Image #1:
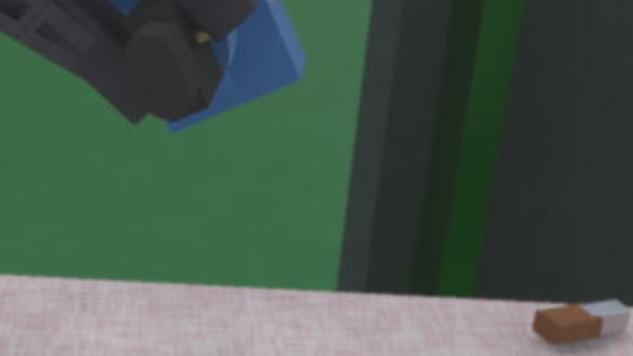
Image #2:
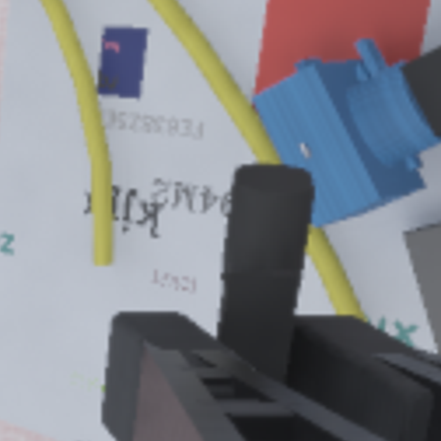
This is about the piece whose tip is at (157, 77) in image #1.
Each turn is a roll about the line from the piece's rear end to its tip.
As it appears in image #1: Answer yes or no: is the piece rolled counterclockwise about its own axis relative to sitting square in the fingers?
No
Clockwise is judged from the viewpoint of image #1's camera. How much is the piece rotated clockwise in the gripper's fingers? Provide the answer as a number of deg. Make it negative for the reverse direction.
21
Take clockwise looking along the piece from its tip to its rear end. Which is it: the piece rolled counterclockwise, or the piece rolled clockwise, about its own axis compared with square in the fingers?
Clockwise
